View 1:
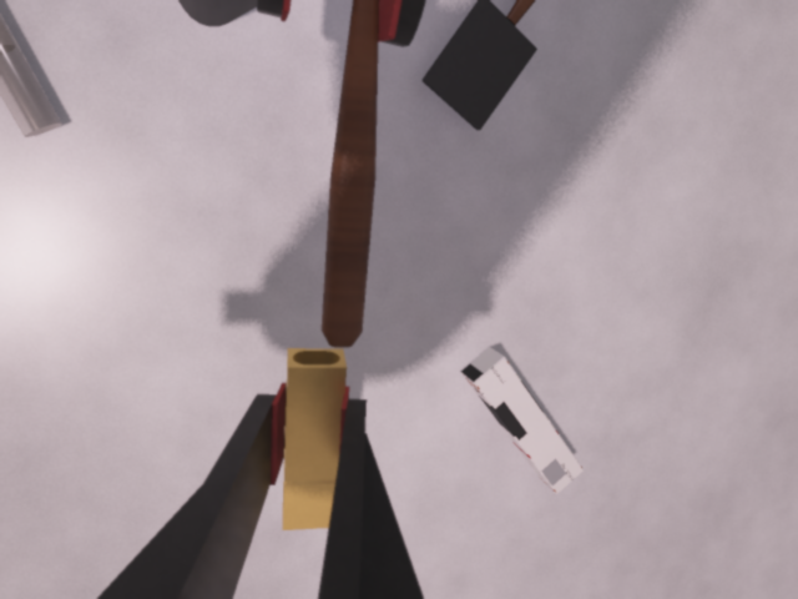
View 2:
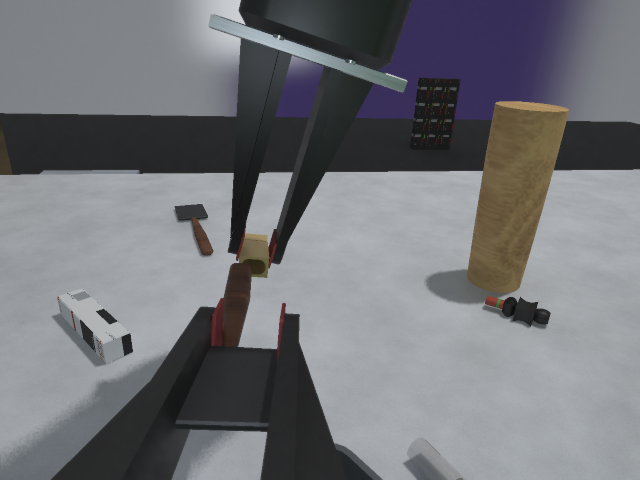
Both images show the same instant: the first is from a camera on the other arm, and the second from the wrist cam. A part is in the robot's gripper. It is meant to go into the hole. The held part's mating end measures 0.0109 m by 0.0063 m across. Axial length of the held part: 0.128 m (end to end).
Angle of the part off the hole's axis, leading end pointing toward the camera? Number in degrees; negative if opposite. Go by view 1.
1
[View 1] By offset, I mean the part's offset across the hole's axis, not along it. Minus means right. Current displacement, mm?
-6.2 mm
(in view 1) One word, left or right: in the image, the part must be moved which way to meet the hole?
left
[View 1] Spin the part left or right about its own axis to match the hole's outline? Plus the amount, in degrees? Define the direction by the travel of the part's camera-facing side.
0°
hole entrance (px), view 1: (316, 357)
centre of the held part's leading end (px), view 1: (340, 344)
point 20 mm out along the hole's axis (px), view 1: (320, 287)
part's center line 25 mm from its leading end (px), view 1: (347, 253)
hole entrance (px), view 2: (253, 266)
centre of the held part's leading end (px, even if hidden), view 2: (241, 266)
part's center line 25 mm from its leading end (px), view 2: (238, 283)
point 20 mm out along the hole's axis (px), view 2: (253, 278)
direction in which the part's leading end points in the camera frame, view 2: [-0.12, -0.25, 0.96]
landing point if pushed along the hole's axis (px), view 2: (241, 264)
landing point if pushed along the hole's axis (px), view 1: (339, 359)
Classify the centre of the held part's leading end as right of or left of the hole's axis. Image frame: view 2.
left
